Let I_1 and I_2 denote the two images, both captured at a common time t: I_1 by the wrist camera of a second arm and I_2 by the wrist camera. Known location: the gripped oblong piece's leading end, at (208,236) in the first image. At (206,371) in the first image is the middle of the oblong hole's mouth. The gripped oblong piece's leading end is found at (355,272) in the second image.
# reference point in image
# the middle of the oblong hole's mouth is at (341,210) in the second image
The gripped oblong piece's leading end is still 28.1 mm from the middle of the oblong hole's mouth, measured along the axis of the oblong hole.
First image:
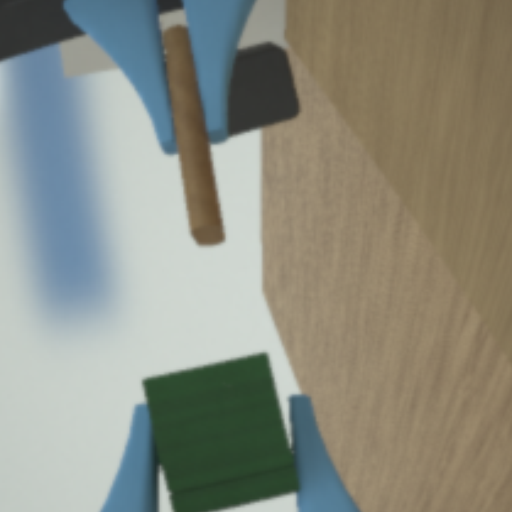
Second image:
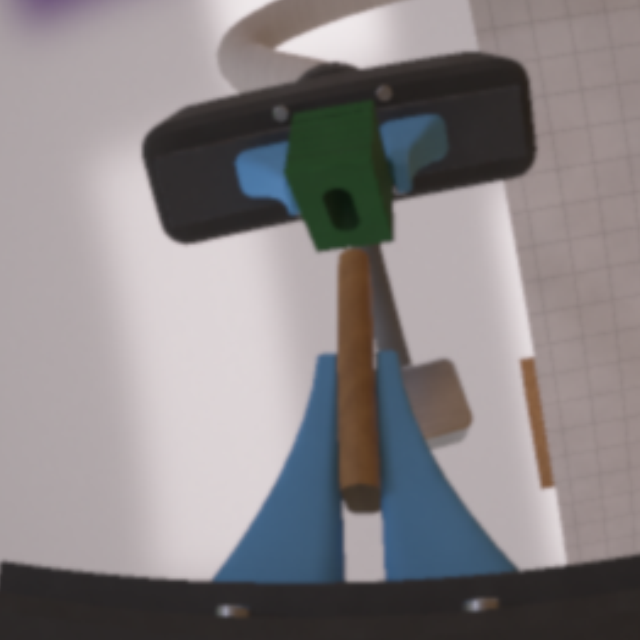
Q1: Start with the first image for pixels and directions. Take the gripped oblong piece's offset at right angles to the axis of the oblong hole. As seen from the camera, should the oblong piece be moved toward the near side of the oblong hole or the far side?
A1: near
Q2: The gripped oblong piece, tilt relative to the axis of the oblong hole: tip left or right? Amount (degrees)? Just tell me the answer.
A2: 2° left
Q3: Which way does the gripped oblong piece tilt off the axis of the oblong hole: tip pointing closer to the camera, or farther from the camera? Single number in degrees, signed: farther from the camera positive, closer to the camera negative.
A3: -2
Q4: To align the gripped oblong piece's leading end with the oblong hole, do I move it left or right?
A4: left
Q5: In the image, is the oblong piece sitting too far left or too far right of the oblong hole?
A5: Right
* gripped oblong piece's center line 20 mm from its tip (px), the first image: (194,151)
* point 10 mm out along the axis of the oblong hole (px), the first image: (194,319)
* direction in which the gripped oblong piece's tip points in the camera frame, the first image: [0.21, 0.96, -0.18]
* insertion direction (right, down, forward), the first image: [0.24, 0.96, -0.13]
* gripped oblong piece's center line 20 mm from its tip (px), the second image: (356,352)
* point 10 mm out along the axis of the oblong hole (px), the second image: (340,240)
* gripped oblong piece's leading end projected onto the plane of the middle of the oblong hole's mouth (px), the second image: (357,179)
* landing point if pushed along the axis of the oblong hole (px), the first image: (237,368)
